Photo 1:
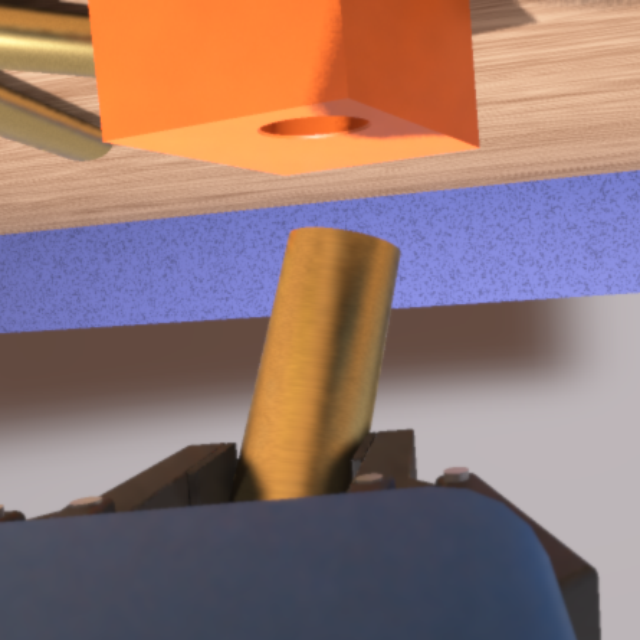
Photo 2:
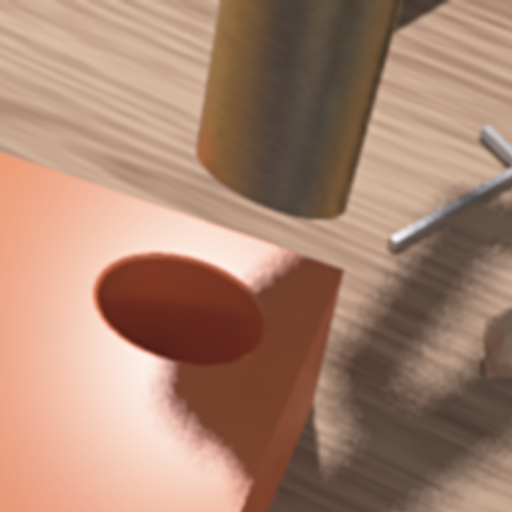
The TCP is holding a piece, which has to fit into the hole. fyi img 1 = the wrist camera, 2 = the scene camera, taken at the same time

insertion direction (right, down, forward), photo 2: [0.00, 0.41, 0.91]
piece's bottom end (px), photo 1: (345, 244)

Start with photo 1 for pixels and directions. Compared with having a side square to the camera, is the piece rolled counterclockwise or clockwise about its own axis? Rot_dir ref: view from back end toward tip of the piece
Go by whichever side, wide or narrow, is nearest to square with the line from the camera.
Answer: counterclockwise
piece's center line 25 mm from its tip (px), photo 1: (328, 332)
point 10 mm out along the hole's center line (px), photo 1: (317, 164)
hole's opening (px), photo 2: (180, 307)
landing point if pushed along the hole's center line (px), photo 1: (334, 116)
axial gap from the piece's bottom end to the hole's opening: 33 mm

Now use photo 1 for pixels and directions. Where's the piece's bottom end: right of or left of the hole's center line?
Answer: right

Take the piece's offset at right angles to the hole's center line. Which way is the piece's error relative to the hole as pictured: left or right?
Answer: Right

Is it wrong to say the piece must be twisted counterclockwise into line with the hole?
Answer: No

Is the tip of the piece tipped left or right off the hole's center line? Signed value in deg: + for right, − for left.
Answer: +15

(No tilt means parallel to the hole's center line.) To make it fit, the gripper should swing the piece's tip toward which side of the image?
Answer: Left
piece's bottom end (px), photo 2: (269, 176)
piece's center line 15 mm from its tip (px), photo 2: (289, 83)
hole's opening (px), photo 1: (314, 128)
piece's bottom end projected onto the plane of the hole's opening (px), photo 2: (255, 298)

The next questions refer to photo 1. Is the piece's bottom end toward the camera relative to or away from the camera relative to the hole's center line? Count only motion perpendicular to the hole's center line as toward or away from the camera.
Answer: toward

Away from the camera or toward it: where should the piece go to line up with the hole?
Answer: Away from it

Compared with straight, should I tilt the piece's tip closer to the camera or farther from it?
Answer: Closer to the camera.

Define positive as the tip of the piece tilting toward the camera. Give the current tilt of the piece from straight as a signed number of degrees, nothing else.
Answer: -19
